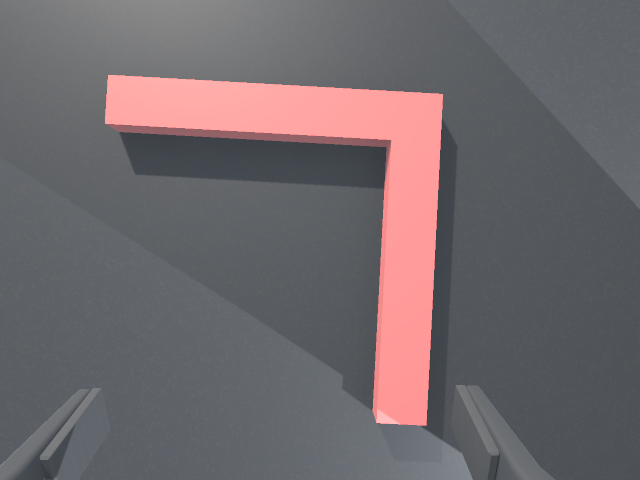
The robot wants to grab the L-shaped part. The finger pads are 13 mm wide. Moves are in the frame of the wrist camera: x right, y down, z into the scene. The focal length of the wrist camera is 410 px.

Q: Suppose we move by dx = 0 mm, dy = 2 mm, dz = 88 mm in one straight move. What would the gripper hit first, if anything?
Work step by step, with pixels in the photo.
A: Path of the gripper's tip: (280, 406) to (297, 334)
Height above the table: 94 mm to 6 mm
After 79 mm, a finger hits the L-shaped part at (395, 349).
Answer: The L-shaped part

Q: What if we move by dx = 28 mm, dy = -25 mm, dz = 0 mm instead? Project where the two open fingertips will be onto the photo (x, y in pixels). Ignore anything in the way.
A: (216, 309) and (561, 306)

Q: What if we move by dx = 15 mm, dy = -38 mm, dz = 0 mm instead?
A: (165, 261) and (510, 259)
